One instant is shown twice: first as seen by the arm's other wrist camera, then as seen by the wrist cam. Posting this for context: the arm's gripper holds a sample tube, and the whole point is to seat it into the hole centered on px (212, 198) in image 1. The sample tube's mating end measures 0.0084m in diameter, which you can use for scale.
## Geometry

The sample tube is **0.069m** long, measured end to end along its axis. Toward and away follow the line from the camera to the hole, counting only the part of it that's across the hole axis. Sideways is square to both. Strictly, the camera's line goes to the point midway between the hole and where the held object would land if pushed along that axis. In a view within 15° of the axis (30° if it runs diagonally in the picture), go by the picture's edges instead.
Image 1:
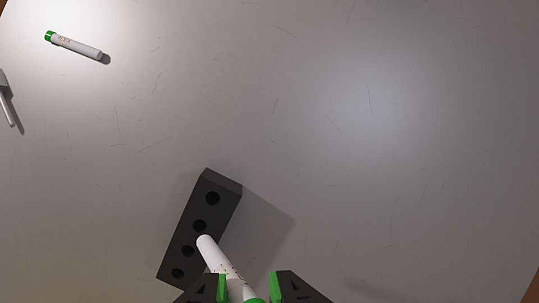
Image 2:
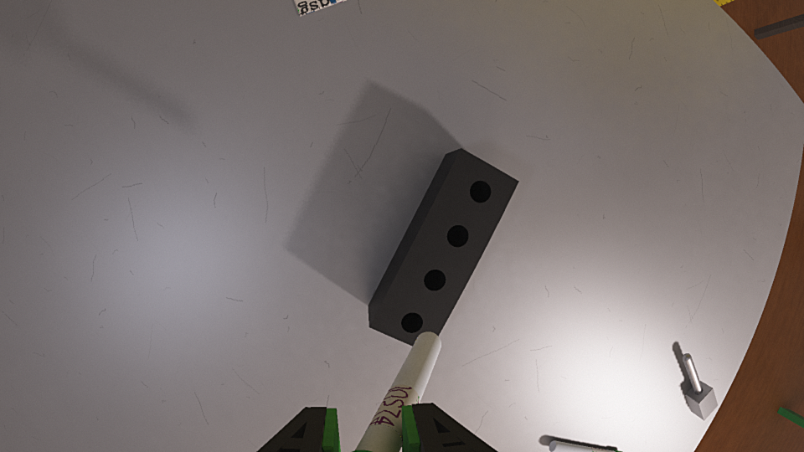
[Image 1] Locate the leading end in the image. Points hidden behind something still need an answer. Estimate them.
(204, 241)
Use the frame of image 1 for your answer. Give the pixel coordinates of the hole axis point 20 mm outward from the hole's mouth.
(209, 208)
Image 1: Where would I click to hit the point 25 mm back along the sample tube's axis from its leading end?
(217, 263)
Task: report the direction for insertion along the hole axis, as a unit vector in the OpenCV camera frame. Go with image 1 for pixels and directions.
[-0.11, -0.10, 0.99]
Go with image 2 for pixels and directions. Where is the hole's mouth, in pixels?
(412, 322)
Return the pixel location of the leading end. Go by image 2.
(429, 342)
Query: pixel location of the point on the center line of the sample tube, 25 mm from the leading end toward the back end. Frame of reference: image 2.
(411, 380)
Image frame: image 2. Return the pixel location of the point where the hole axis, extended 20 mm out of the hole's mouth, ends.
(418, 339)
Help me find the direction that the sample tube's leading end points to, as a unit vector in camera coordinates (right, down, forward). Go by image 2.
[0.25, -0.16, 0.96]
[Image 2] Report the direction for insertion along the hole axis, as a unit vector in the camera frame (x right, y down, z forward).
[-0.11, -0.10, 0.99]
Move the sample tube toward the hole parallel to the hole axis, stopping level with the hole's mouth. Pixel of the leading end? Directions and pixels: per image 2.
(412, 302)
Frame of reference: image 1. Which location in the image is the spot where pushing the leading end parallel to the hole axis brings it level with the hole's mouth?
(213, 212)
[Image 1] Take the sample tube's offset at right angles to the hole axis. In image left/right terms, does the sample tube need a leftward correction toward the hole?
Yes
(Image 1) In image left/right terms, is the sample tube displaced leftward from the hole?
No
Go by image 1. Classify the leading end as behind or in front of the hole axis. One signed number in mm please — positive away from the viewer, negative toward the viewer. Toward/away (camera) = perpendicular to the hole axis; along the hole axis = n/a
8.8
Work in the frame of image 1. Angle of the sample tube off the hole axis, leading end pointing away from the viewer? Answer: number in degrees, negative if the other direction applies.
11
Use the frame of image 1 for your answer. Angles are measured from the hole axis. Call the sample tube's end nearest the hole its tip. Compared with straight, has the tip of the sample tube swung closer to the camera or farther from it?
farther
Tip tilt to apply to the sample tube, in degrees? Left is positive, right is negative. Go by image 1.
-18°
